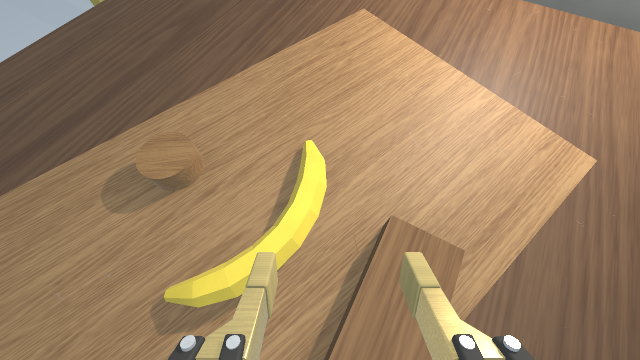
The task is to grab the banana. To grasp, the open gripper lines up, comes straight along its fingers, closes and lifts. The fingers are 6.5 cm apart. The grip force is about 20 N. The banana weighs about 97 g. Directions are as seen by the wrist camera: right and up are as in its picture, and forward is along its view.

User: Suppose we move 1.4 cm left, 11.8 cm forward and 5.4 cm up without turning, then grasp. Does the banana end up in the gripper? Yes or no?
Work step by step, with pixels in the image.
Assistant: Open fingertips: [283, 171] and [348, 171]
Their height above the table: 1.4 cm
Way in: clear.
The fingers overlap it by 3.0 cm from their tips.
Width at the pads: 2.9 cm
Once gripped, the pads press on it head-on.
Weight: about 97 g
Center of mass: [276, 228]
The pads can hold that.
Answer: Yes
